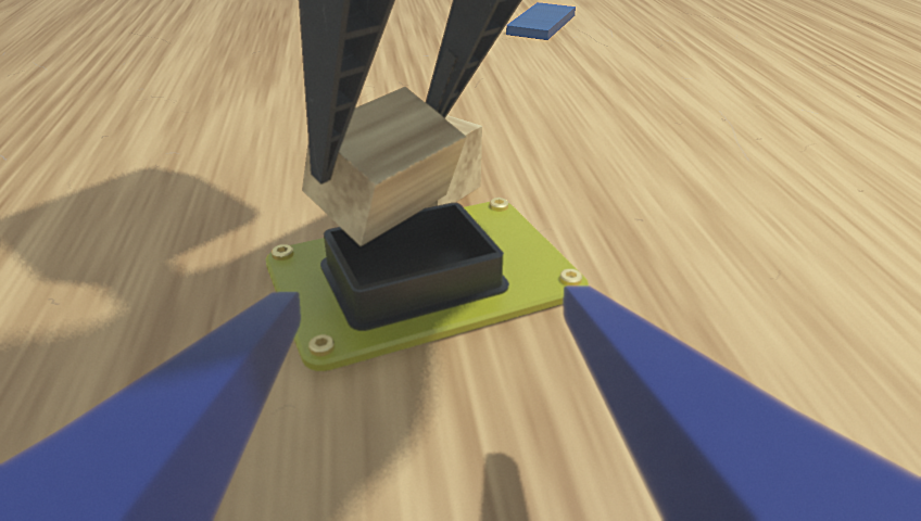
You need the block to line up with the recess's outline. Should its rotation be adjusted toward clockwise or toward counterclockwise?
It should be adjusted toward clockwise.

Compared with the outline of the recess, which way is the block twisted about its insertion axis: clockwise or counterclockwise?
It's twisted counterclockwise.

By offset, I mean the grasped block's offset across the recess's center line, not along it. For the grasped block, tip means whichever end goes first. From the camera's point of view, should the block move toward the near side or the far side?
Toward the near side.

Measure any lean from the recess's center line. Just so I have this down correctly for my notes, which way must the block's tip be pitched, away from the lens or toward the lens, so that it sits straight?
Toward

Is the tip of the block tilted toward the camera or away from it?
away

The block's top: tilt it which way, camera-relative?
Away from the camera.

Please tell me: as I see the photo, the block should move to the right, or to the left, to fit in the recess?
To the right

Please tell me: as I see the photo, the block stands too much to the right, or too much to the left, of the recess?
Too much to the left

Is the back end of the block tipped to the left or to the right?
right
